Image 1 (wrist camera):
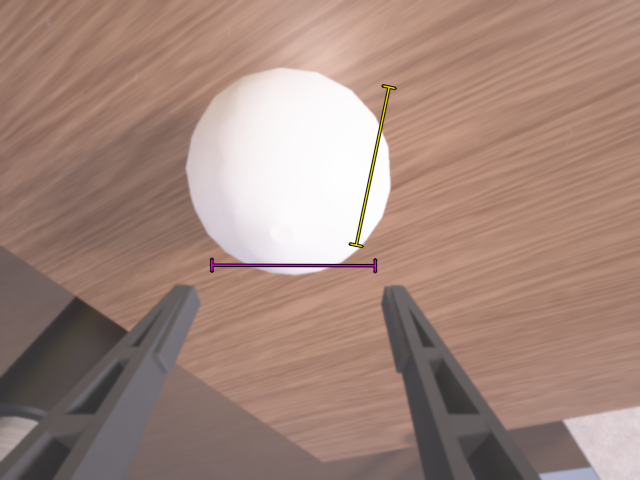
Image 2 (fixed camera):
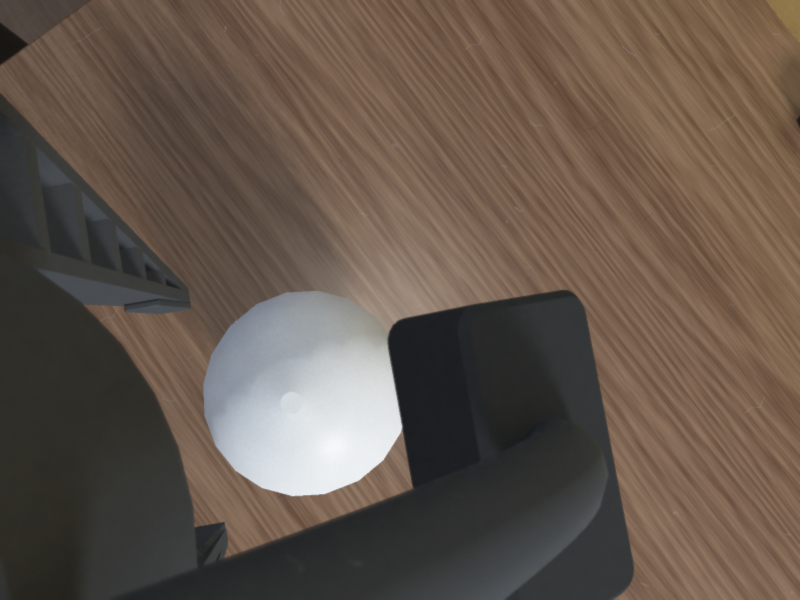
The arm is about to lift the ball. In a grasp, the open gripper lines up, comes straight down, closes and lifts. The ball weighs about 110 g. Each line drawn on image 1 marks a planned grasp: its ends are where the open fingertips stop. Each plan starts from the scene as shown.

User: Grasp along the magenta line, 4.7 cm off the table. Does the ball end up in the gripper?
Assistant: No

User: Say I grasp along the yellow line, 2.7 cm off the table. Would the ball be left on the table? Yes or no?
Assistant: Yes

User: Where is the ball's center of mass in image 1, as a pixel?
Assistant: (292, 179)
